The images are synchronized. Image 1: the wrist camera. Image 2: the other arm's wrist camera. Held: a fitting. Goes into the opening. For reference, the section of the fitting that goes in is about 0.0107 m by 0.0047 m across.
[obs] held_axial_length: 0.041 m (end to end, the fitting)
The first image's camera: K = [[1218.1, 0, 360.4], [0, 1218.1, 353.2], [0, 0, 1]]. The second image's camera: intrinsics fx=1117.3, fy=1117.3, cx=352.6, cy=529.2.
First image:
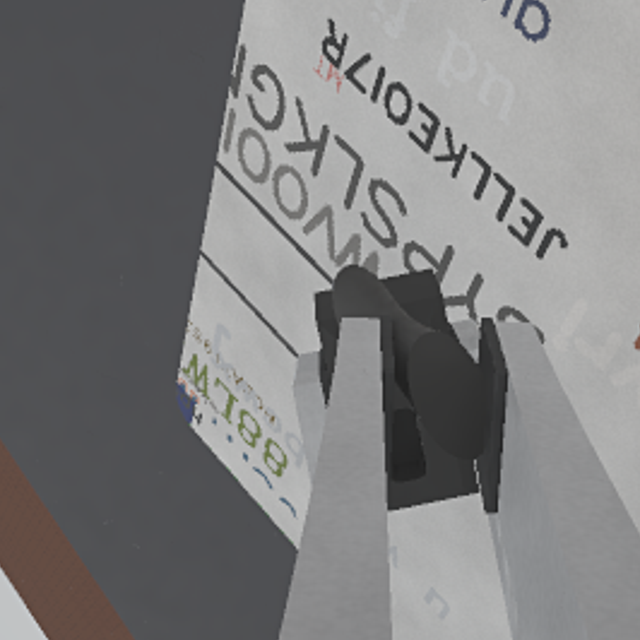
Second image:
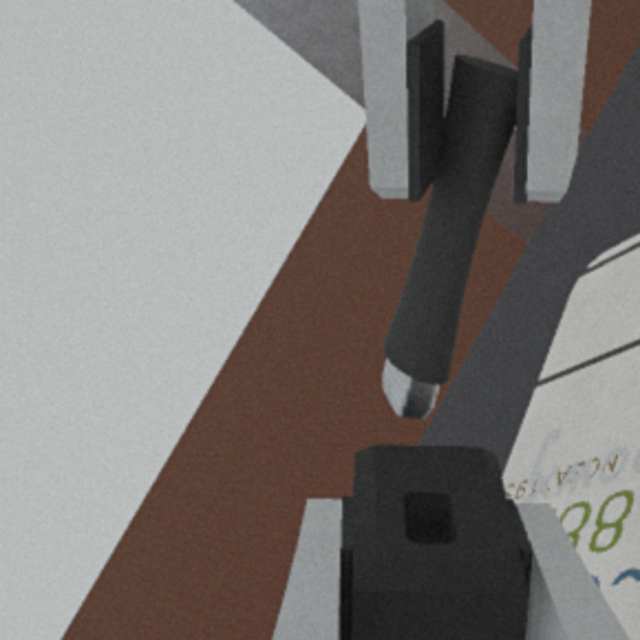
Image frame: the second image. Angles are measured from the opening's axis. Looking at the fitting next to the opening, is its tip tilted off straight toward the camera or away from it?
Its tip is tilted off toward the camera.
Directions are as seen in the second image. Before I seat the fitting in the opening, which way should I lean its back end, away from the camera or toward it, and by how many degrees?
Toward the camera, by 3 degrees.
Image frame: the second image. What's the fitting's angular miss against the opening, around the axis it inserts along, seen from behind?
11 degrees counterclockwise
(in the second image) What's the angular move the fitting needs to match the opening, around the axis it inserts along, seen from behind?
11 degrees clockwise
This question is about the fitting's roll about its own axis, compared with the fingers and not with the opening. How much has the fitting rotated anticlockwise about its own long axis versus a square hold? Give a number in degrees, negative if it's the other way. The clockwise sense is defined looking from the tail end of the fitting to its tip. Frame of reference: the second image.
25
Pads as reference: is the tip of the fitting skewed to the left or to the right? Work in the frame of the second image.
left
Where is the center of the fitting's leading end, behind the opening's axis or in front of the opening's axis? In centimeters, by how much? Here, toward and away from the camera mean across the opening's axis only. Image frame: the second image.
behind, 2.32 cm
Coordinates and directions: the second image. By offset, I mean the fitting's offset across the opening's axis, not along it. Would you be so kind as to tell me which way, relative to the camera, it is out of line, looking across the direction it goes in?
Away from the camera
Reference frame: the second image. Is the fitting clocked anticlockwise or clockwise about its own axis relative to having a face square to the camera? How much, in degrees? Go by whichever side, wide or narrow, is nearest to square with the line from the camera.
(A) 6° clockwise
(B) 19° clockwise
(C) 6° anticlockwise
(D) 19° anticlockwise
D
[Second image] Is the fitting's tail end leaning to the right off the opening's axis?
yes
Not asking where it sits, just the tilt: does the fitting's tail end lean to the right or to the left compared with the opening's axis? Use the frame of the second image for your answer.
right
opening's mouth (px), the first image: (402, 445)
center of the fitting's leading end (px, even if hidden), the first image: (357, 307)
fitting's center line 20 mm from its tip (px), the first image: (396, 344)
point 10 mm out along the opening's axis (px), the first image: (408, 476)
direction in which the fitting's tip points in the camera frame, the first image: [-0.24, -0.26, 0.93]
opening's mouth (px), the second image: (429, 517)
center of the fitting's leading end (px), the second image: (404, 403)
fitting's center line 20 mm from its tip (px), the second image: (444, 251)
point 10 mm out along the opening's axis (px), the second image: (434, 435)
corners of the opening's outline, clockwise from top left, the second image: (402, 491), (450, 492), (458, 544), (405, 543)
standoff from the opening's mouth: 0.33 cm
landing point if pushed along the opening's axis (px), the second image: (403, 427)
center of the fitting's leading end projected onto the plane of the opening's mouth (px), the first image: (356, 299)
